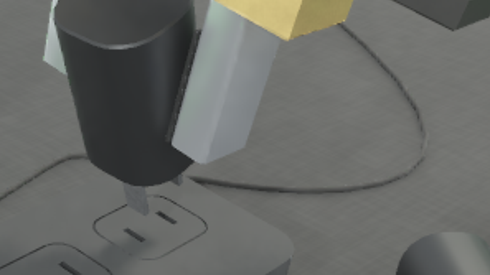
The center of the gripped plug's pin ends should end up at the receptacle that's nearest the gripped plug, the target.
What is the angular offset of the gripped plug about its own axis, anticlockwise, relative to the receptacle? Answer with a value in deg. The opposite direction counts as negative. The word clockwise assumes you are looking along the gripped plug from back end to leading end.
-1

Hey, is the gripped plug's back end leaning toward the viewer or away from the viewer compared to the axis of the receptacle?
Toward

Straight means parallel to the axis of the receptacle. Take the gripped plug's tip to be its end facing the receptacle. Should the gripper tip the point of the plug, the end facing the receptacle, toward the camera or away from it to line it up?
Toward the camera

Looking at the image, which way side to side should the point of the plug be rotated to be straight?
Left
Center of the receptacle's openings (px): [150, 226]
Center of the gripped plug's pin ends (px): [155, 195]
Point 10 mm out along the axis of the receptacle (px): [155, 193]
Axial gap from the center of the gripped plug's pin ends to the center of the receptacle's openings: 9.4 mm
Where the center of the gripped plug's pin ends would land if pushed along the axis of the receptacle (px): [150, 225]
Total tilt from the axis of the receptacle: 20°
